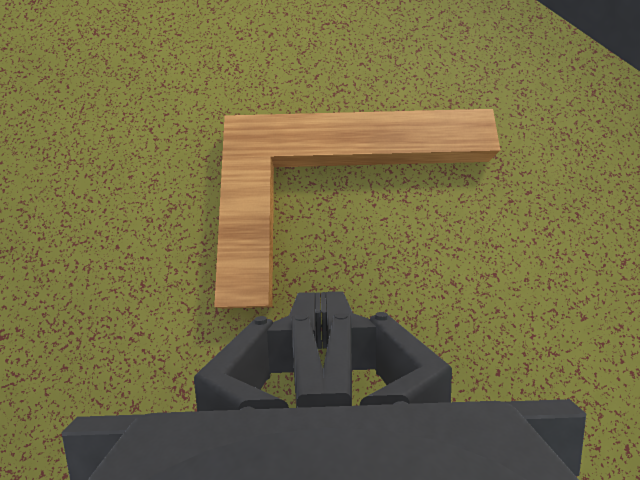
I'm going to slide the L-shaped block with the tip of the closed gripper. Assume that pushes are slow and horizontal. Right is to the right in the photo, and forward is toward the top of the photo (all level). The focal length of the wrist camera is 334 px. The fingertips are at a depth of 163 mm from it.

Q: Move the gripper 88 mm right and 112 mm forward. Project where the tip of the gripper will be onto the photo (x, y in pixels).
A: (474, 108)

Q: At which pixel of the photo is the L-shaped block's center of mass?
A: (322, 169)

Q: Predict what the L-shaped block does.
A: It slides, and turns counterclockwise by about 20° (seen from above).

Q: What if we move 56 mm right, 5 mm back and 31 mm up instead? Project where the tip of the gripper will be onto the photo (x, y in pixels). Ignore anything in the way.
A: (463, 316)
